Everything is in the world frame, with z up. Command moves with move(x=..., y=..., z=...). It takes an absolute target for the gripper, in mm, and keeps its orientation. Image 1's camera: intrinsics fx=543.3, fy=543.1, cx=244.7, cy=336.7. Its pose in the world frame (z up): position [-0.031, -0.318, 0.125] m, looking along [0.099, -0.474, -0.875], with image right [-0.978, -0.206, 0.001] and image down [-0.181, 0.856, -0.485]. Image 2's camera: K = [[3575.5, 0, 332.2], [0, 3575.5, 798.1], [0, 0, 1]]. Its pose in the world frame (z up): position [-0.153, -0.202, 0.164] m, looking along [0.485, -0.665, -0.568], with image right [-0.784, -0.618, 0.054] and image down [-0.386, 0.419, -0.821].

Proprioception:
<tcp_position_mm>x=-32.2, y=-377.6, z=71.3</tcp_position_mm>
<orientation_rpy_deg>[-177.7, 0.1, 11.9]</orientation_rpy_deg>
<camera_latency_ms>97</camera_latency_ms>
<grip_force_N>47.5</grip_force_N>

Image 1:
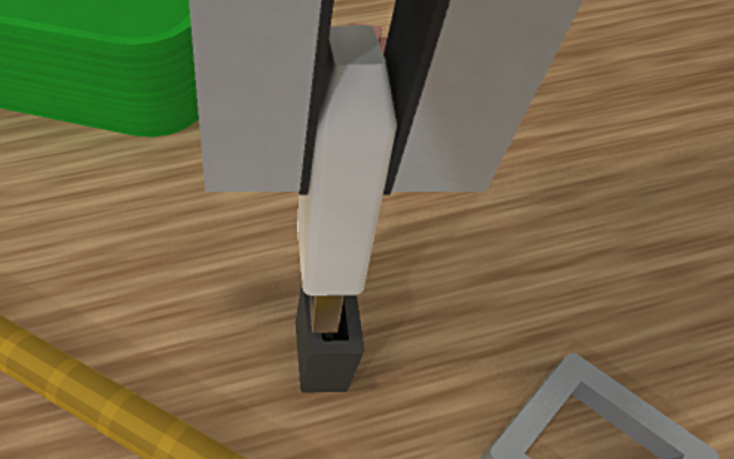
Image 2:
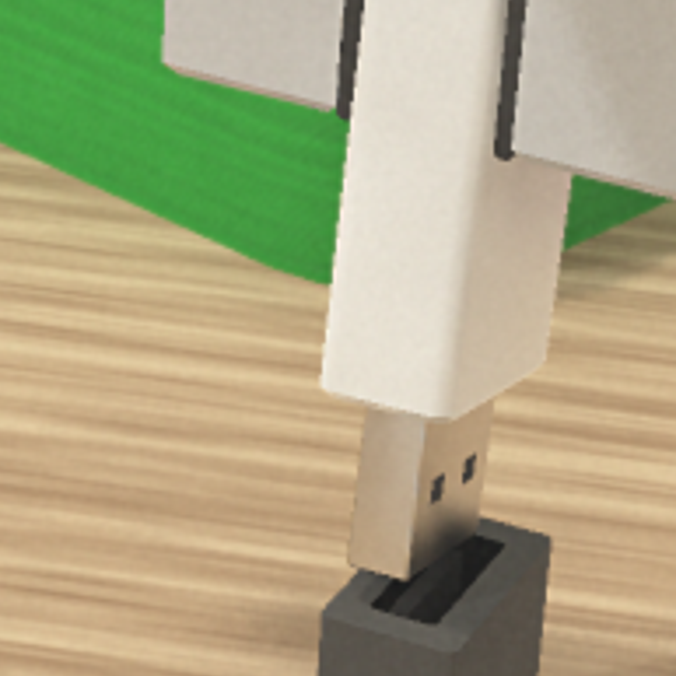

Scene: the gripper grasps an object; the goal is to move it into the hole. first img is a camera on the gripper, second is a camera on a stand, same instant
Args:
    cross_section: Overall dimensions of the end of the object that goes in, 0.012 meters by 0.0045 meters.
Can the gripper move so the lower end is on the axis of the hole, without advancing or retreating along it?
move(x=-34.2, y=-378.0, z=71.3)
